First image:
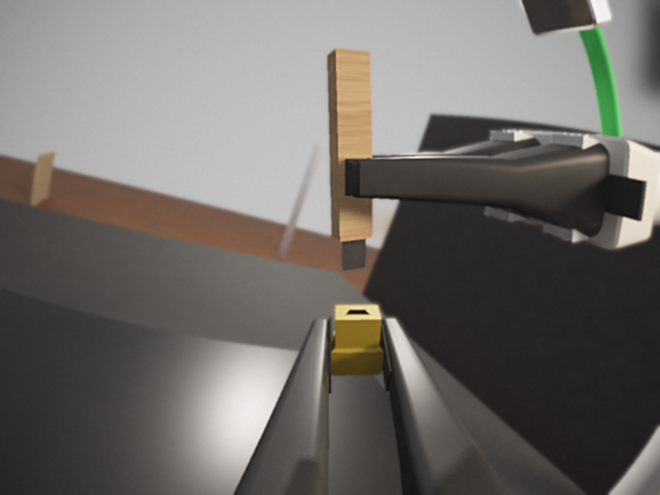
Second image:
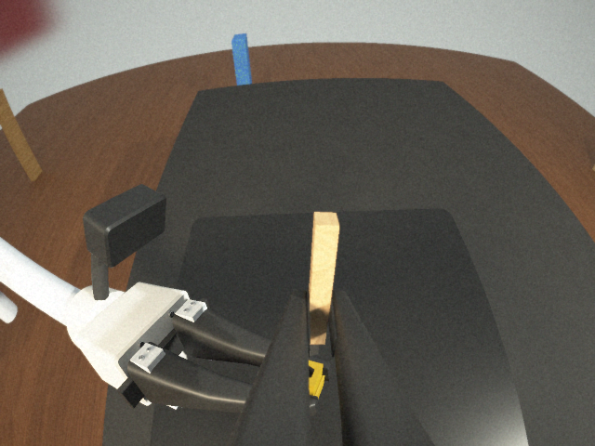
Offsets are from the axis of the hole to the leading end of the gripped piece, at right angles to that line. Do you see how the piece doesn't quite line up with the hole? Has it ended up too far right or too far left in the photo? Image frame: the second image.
It's ended up too far right.
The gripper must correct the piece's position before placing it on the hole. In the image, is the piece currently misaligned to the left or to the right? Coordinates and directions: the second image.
To the right
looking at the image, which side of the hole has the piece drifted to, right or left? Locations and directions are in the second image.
right
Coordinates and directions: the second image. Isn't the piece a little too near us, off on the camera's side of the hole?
No
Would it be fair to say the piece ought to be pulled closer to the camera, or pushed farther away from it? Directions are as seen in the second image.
pulled
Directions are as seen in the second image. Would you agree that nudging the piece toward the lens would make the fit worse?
No
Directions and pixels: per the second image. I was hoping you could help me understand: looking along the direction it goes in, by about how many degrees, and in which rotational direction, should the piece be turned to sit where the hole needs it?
20° clockwise
